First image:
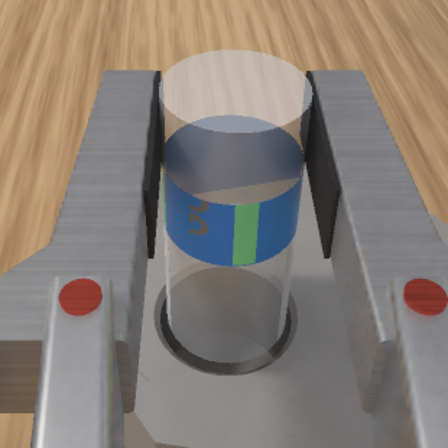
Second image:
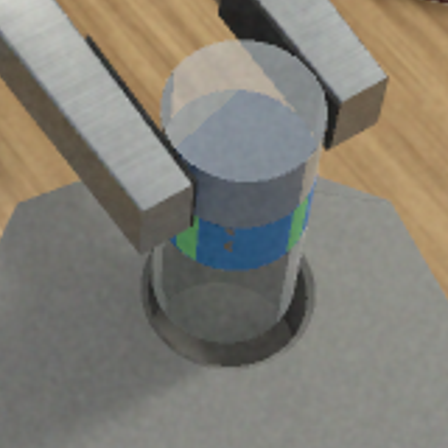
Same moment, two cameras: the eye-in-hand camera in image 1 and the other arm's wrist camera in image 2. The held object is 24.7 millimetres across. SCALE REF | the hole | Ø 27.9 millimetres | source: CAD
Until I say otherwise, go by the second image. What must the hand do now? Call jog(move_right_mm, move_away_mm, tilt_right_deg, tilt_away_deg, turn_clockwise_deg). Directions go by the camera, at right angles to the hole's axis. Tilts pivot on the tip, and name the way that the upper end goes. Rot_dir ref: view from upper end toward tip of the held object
jog(1.1, -1.1, 0, 0, 0)
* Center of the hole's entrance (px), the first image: (225, 312)
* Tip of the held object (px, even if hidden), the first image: (226, 314)
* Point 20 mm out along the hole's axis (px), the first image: (227, 245)
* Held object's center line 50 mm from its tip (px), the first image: (234, 120)
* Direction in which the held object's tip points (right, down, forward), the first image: [-0.01, 0.82, 0.58]
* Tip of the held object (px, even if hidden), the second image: (223, 279)
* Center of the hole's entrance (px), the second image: (228, 289)
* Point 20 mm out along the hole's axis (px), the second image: (235, 235)
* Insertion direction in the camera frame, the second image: [-0.01, 0.55, 0.83]
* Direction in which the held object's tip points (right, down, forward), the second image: [0.00, 0.55, 0.84]
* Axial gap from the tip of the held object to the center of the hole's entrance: 1.2 mm
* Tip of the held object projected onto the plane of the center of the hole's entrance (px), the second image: (222, 282)
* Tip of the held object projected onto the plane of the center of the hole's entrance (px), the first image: (226, 318)
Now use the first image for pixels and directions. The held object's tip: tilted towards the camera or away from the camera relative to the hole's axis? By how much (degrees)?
0°
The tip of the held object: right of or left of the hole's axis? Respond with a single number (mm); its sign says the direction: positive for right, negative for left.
0.2
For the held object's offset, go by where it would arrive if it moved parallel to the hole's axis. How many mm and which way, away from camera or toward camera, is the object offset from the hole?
1.5 mm toward the camera.
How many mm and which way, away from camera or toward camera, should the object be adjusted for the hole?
1.5 mm away from the camera.
